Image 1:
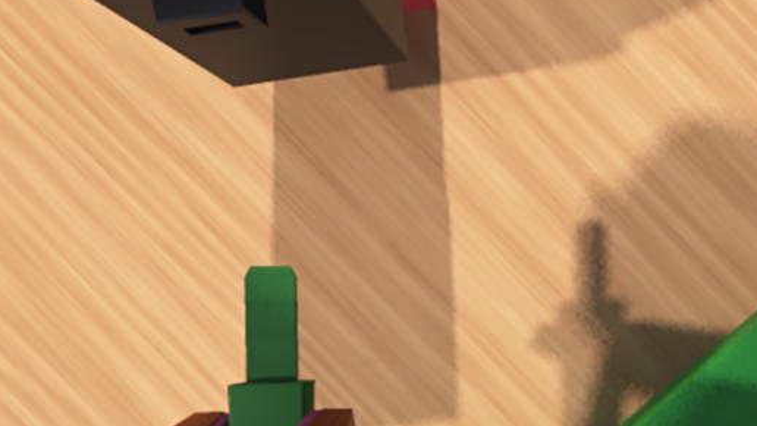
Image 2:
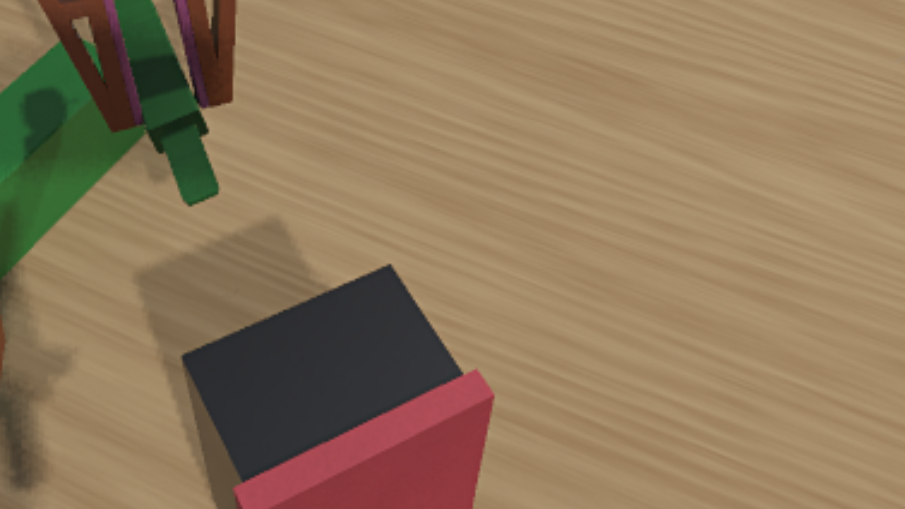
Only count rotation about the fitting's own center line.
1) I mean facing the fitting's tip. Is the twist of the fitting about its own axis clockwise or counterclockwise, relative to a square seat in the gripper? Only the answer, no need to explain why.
Counterclockwise
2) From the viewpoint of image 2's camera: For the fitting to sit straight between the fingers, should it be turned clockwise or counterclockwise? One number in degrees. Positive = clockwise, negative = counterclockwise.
11.6
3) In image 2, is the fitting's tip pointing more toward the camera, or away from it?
Toward
